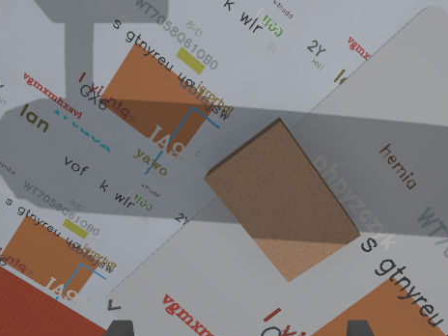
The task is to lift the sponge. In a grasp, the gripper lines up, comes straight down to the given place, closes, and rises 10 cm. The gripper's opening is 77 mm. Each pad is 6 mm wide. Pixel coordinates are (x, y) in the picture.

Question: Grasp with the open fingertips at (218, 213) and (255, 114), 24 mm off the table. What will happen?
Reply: It slips out as the fingers close.
